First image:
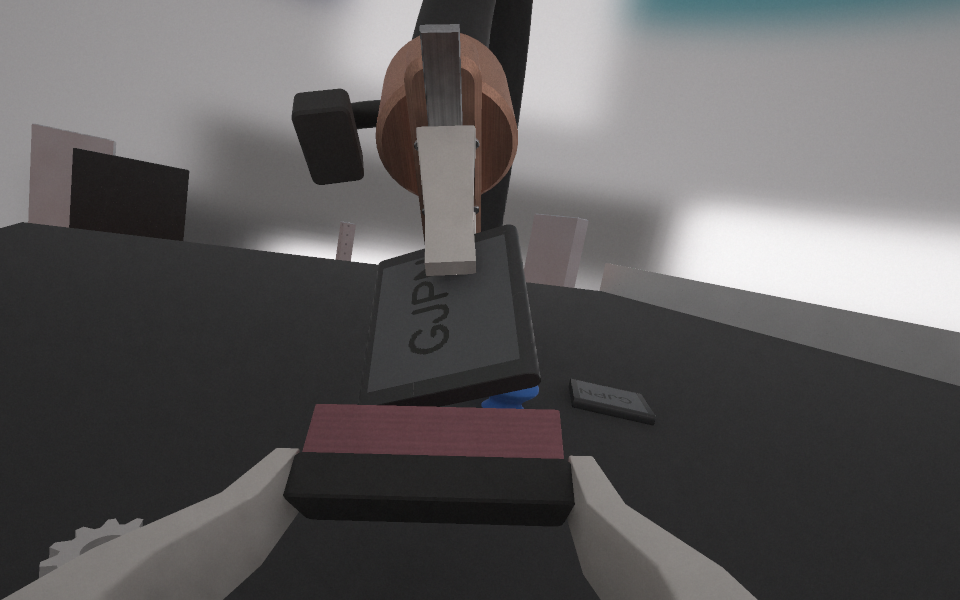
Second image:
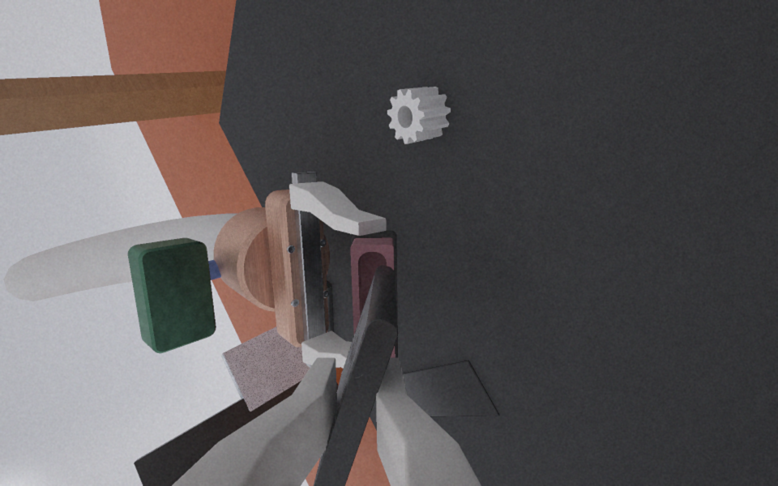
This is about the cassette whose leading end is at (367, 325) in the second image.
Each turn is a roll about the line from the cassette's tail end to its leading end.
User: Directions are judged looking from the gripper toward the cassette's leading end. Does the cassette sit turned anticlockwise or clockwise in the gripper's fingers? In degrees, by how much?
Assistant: Clockwise, 19°
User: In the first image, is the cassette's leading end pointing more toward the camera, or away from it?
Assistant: Toward
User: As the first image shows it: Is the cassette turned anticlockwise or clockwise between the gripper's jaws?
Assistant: Anticlockwise
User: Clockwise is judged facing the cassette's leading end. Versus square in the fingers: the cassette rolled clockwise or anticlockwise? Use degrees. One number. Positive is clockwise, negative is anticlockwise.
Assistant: -19
